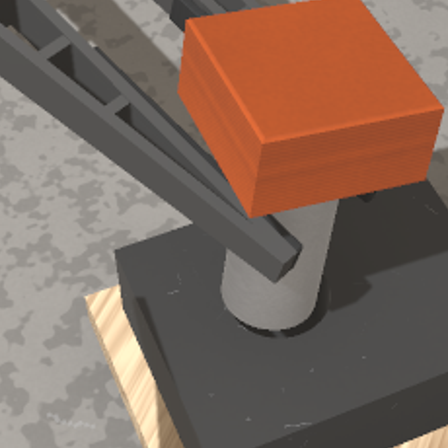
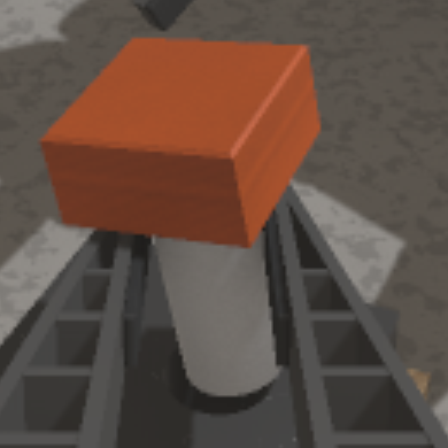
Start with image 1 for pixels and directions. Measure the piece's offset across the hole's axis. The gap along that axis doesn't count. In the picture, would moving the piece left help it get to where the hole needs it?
No

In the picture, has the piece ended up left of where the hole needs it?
Yes

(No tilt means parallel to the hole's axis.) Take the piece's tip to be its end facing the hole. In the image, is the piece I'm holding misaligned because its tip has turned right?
No

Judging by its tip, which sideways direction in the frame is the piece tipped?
Left

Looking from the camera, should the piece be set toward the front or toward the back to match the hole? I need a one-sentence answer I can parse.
It should be set toward the back.

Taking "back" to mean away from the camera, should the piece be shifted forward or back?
back

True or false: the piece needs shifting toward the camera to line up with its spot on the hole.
False

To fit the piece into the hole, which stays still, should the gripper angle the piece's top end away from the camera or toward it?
Angle the top end 5.8 degrees toward the camera.

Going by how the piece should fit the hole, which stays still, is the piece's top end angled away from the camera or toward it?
The top end is angled 5.8 degrees away from the camera.

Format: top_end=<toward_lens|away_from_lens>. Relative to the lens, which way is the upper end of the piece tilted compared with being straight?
top_end=away_from_lens
